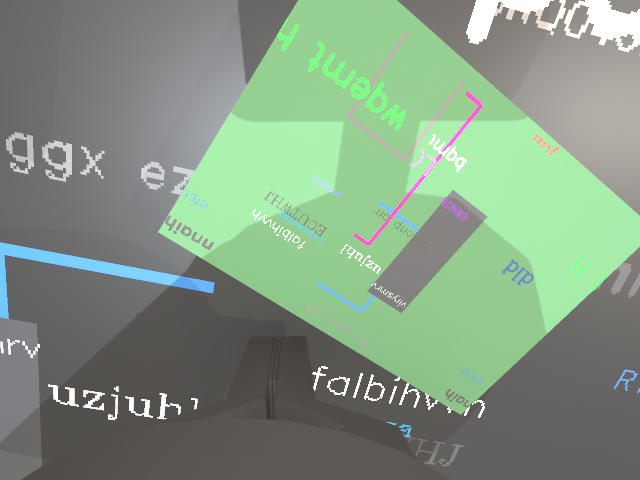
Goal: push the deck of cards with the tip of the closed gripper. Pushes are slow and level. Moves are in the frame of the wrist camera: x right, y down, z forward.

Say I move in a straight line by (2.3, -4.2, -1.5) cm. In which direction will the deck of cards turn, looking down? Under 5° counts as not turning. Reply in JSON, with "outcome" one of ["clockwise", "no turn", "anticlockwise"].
{"outcome": "clockwise"}

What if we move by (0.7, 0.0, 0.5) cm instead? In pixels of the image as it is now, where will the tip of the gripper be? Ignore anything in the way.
(304, 361)

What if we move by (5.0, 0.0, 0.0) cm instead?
(444, 366)
